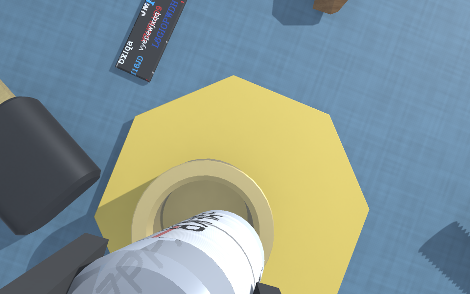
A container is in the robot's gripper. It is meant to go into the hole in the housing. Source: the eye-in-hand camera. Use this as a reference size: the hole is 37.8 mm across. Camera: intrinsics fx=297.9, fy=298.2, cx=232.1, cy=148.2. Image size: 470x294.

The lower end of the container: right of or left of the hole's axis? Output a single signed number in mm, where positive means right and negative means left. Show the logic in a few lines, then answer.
Leading end at x=219, y=255, hole at x=203, y=232
Gap along the axis ≈ 8.7 mm
Pushed straight in, it lands at x=219, y=247
Its miss has a component of 16.0 px right
Scale that way ≈ 2.71 px/mm
Offset = 16.0 / 2.71 = 5.9 mm
=> 5.9
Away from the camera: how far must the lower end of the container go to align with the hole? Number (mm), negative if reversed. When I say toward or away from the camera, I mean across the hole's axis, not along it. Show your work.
Leading end at x=219, y=255, hole at x=203, y=232
Gap along the axis ≈ 8.7 mm
Pushed straight in, it lands at x=219, y=247
Its miss has a component of 14.9 px farther from the camera
Scale that way ≈ 2.71 px/mm
Offset = 14.9 / 2.71 = 5.5 mm
=> -5.5
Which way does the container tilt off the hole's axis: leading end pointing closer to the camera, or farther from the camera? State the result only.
Farther
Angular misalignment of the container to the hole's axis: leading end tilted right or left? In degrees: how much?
Right, 15 degrees
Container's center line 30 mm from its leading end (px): x=189, y=288
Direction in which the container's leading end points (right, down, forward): [0.20, 0.08, 0.98]
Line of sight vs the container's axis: 20 degrees
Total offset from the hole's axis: 8.1 mm
